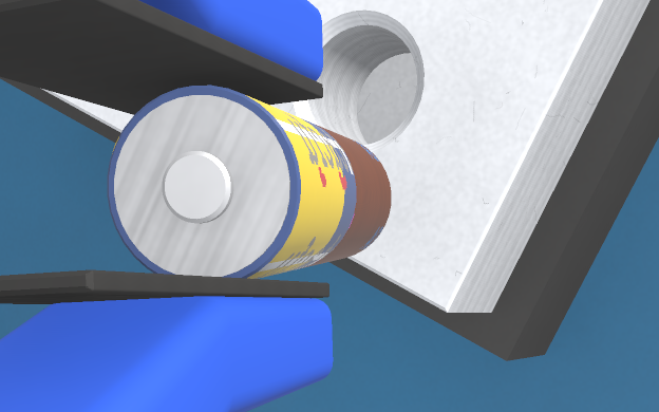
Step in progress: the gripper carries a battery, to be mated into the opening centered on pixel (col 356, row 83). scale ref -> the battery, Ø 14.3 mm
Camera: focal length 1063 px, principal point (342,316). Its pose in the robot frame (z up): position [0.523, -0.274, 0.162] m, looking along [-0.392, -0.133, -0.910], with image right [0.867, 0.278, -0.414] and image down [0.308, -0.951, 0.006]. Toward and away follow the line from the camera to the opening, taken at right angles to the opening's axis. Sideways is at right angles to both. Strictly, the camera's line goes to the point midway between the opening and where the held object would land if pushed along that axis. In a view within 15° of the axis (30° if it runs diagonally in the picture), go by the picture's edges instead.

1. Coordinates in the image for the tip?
(331,198)

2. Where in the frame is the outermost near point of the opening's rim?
(408,100)

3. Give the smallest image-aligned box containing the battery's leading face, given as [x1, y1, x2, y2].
[271, 136, 391, 259]

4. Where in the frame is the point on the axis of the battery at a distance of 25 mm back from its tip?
(281,194)

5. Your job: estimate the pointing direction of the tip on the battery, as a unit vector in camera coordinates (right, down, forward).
[0.17, -0.09, 0.98]

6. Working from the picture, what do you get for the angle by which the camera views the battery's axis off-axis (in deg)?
11

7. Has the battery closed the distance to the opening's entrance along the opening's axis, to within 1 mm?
no

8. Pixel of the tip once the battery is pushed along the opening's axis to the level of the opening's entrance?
(362,205)

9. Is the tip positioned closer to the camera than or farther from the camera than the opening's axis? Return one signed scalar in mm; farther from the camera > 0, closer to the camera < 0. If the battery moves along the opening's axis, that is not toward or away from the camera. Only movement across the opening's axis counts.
-6.3

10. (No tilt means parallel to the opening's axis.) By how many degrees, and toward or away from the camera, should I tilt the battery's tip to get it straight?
15 degrees, toward the camera.

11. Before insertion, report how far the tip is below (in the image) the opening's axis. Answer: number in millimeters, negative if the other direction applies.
13.9

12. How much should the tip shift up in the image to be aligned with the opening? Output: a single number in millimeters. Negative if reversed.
13.9

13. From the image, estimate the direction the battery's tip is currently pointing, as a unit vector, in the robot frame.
[-0.26, 0.01, -0.96]

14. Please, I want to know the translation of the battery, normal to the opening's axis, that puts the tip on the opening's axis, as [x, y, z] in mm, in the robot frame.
[-5.4, 14.2, 0.0]

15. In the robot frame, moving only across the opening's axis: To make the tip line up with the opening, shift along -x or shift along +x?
-x

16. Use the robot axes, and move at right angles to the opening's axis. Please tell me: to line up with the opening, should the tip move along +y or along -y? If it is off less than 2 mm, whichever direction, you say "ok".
+y
